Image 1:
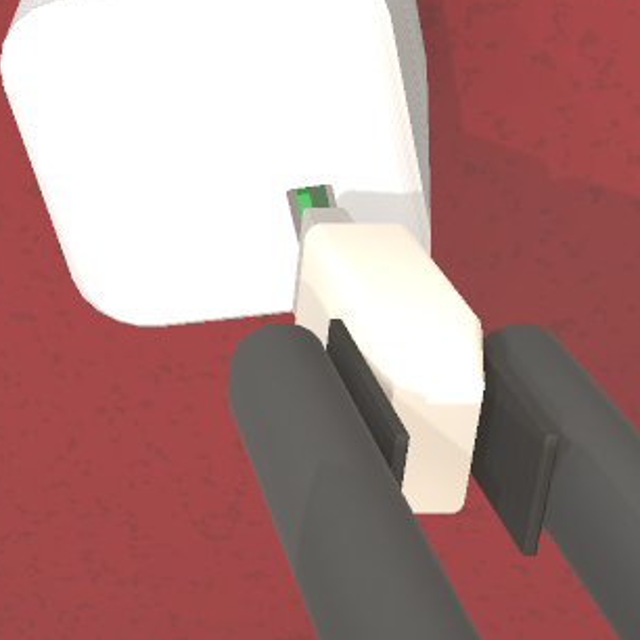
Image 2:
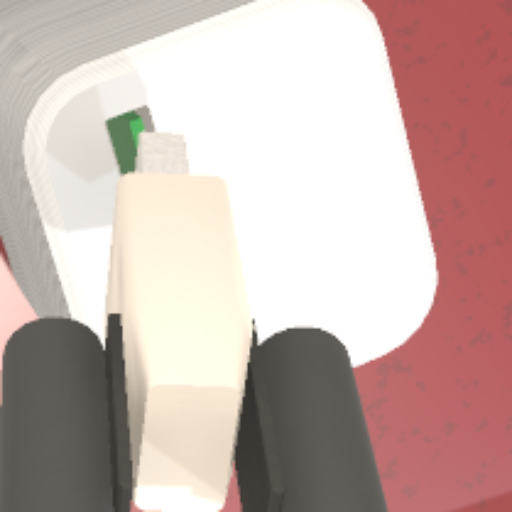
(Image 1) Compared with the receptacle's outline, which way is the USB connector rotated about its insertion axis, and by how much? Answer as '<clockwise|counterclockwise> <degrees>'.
clockwise 18

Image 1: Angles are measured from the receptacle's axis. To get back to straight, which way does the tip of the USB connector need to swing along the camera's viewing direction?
Toward the camera

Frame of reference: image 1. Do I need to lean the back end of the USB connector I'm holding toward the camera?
No.

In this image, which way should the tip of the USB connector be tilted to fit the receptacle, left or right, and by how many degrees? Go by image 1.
Right, 15 degrees
